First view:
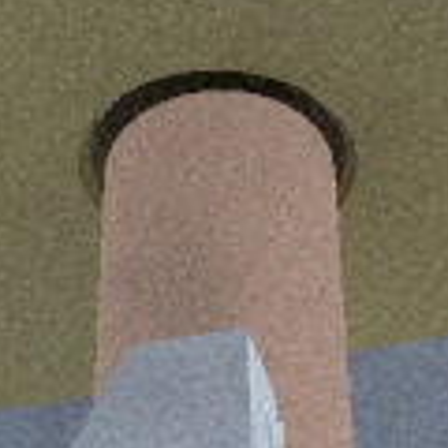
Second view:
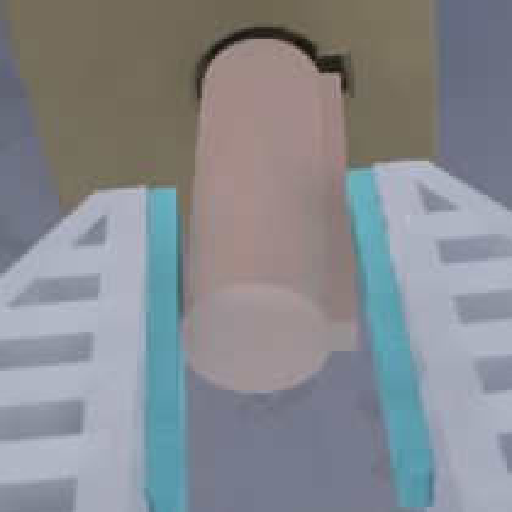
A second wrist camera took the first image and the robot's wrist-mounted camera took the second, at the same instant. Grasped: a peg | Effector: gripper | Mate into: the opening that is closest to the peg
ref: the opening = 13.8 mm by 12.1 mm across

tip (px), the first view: (219, 176)
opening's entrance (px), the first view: (217, 165)
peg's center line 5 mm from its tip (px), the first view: (220, 265)
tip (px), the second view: (262, 89)
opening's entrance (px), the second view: (262, 86)
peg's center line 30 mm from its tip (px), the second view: (256, 325)
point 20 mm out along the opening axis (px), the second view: (278, 236)
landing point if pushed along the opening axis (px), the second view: (262, 85)
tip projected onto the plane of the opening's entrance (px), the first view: (219, 164)
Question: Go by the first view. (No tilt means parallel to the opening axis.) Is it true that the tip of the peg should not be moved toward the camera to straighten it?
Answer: No
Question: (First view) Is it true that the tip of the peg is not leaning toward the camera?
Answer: Yes
